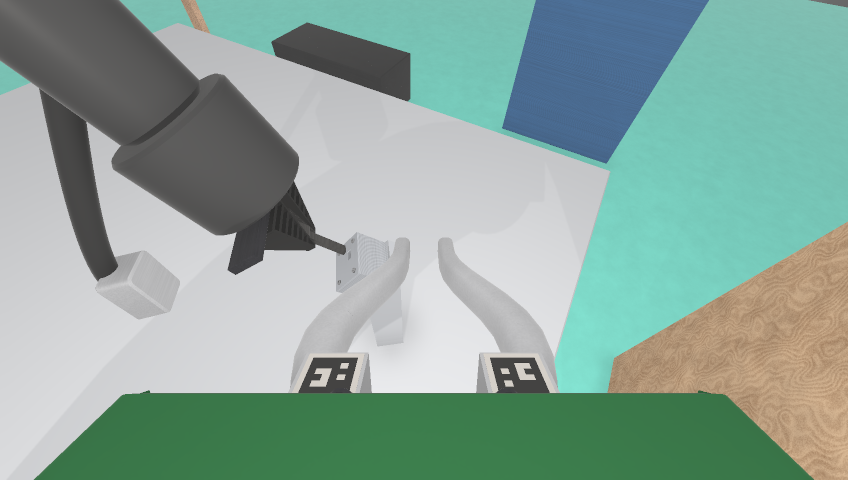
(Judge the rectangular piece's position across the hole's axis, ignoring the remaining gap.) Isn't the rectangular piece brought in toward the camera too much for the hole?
No
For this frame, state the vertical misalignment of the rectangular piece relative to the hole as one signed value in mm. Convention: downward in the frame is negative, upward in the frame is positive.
+2 mm
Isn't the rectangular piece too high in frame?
Yes
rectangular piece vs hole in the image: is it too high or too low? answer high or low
high
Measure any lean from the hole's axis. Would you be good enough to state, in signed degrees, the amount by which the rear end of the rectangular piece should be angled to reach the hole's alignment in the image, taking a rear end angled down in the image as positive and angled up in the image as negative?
+4°
